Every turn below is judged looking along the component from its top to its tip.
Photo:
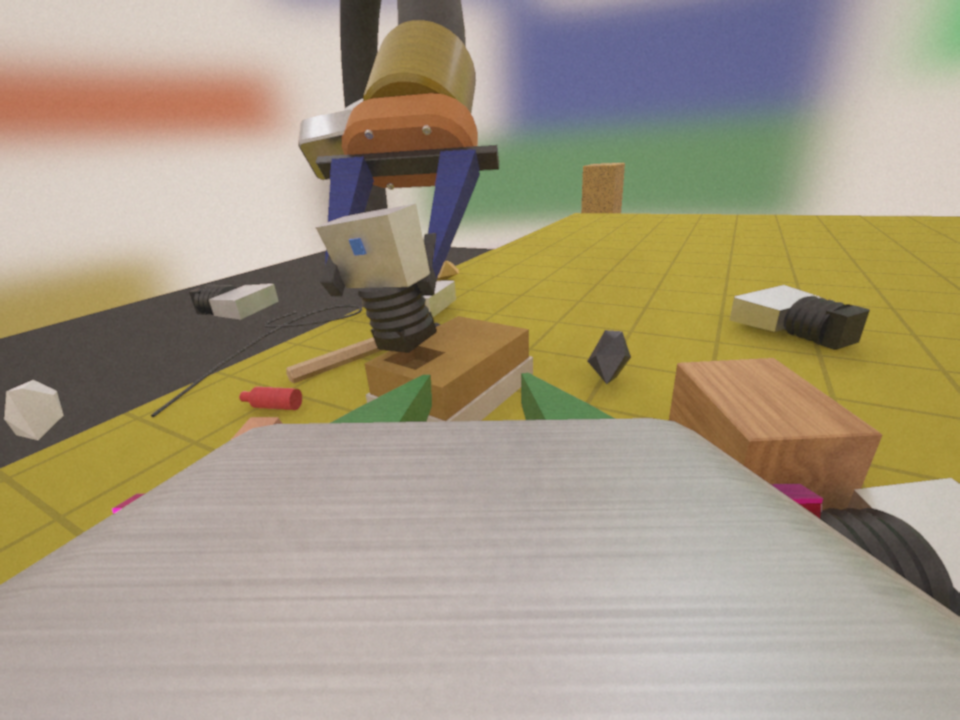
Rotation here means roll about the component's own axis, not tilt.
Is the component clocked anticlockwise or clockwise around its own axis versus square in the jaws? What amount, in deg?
26° clockwise

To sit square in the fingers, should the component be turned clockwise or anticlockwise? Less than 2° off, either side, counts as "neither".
Anticlockwise
